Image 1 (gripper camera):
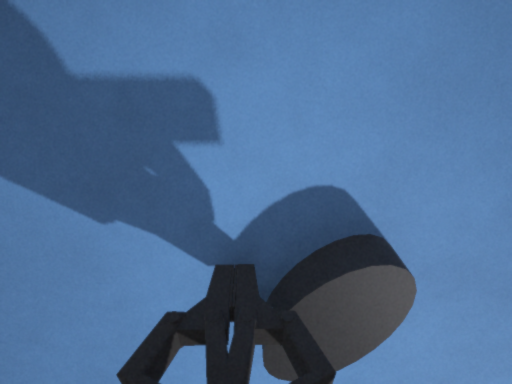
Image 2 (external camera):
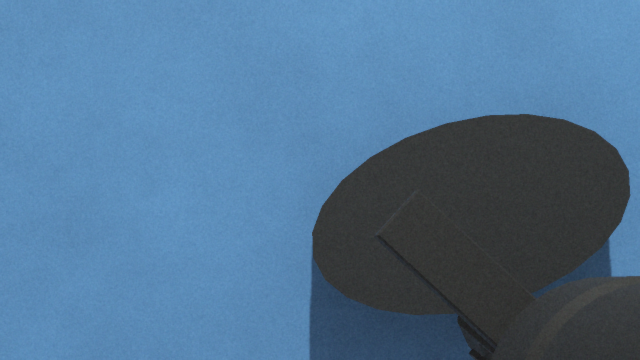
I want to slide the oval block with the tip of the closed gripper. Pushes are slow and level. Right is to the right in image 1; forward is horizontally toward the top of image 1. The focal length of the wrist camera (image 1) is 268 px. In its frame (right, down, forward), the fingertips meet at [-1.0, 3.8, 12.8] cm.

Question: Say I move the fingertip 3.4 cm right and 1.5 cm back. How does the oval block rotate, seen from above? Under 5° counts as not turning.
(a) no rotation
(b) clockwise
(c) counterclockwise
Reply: a
